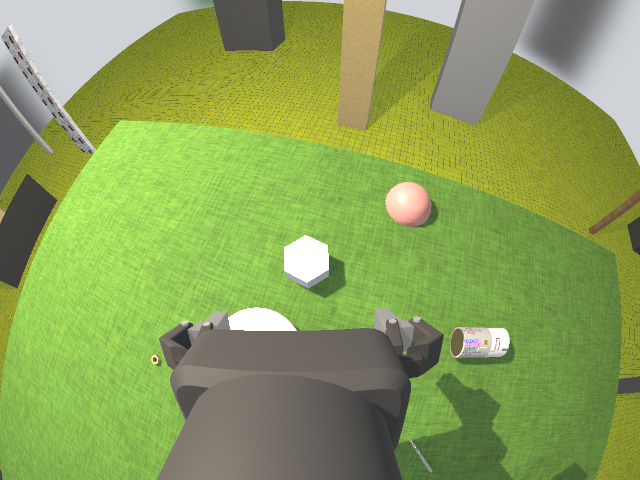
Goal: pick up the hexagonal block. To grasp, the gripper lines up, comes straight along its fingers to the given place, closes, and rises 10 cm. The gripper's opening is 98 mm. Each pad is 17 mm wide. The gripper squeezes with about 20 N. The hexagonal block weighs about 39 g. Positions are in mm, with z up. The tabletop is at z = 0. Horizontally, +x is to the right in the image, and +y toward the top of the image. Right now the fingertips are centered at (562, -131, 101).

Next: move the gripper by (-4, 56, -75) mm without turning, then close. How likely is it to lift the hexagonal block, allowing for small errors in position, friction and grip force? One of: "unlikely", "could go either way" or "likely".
unlikely

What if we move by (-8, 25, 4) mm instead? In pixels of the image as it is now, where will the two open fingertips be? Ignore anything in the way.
(220, 286) and (362, 283)
